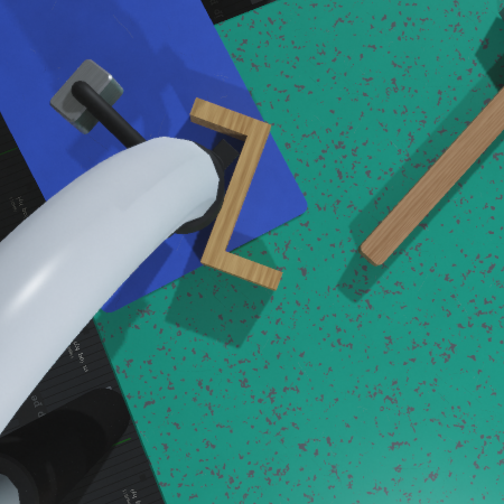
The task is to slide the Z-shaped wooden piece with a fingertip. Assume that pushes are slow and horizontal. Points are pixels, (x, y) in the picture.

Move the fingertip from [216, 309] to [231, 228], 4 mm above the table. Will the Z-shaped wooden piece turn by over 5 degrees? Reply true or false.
false

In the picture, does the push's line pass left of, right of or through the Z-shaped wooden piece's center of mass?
Through it

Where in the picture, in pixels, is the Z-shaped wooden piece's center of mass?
[235, 195]

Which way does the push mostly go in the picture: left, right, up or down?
up
